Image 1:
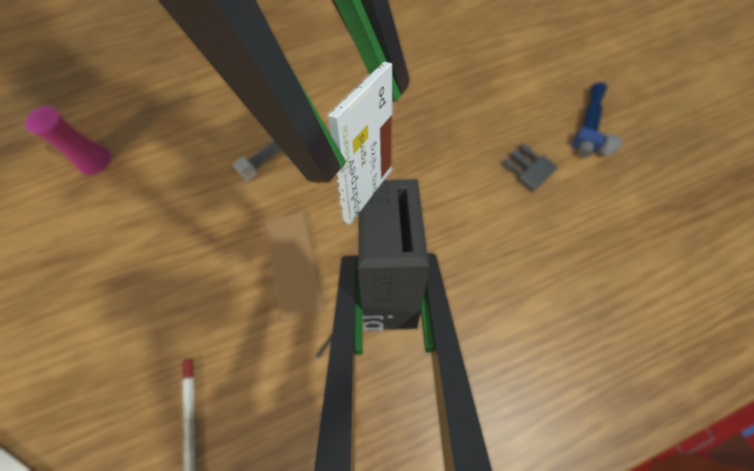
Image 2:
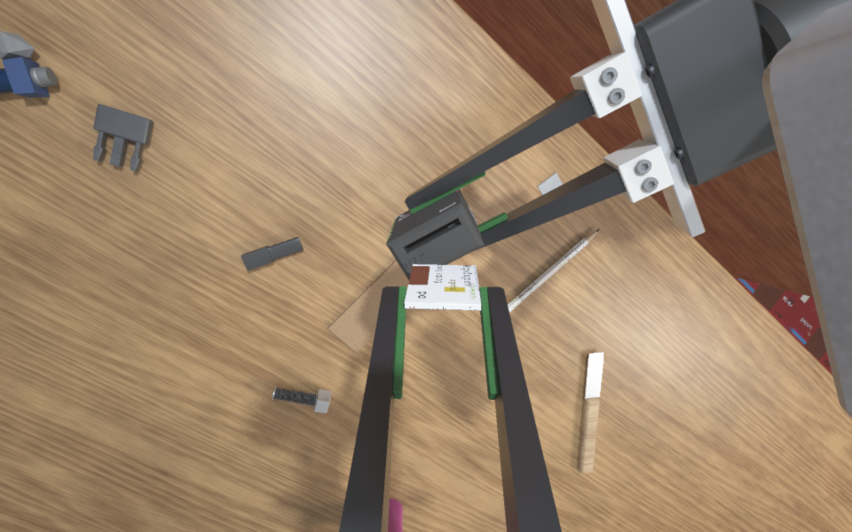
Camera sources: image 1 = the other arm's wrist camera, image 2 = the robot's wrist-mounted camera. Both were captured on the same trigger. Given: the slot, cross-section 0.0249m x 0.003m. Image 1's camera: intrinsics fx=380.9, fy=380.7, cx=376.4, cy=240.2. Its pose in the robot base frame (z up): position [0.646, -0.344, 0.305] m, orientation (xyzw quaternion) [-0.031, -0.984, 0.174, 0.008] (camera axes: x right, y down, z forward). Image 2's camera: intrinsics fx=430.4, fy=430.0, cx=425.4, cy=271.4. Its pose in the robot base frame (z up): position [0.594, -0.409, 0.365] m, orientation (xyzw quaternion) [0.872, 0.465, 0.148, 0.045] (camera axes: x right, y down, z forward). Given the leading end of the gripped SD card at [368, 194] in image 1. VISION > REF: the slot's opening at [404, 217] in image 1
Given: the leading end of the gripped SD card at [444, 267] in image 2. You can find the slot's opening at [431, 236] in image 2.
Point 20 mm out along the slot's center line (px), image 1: [408, 167]
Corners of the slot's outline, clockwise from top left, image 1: [397, 187], [406, 187], [413, 251], [402, 251]
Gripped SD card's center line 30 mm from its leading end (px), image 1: [362, 95]
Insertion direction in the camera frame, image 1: [0.01, 0.59, 0.81]
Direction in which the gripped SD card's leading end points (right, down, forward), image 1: [0.03, 0.63, 0.78]
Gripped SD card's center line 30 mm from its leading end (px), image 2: [442, 303]
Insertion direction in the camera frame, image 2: [0.02, -0.37, 0.93]
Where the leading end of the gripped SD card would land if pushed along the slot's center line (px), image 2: [443, 258]
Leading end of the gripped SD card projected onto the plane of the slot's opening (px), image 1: [369, 217]
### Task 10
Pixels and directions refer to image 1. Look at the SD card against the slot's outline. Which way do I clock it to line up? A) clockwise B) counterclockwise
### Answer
B
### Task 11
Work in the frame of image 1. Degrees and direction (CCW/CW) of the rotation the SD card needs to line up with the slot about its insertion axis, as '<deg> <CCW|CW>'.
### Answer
30 CCW
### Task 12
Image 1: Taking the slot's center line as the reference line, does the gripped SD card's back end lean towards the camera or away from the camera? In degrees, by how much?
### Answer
Away, 2 degrees
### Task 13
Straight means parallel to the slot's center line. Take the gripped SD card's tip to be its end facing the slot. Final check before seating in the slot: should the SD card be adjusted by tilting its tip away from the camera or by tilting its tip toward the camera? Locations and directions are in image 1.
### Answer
It should be adjusted by tilting its tip 2° away from the camera.
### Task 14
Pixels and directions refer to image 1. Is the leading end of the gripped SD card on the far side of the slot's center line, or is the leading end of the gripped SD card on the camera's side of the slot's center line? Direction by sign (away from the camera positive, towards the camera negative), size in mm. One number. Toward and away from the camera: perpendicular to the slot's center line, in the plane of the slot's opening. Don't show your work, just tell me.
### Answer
-0.3
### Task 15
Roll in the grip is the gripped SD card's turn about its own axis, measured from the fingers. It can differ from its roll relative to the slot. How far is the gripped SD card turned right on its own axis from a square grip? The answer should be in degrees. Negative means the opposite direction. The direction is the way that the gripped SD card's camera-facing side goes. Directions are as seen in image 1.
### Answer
0
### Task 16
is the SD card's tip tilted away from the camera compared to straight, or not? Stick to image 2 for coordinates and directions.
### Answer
no
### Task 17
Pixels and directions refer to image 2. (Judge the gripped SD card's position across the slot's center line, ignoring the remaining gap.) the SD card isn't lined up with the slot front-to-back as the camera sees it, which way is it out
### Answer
back, away from the camera
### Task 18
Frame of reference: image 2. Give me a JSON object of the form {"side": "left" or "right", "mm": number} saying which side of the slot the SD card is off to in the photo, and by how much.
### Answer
{"side": "right", "mm": 4.8}
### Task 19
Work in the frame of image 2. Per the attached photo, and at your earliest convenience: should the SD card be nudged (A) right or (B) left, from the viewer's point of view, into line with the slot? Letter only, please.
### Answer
B
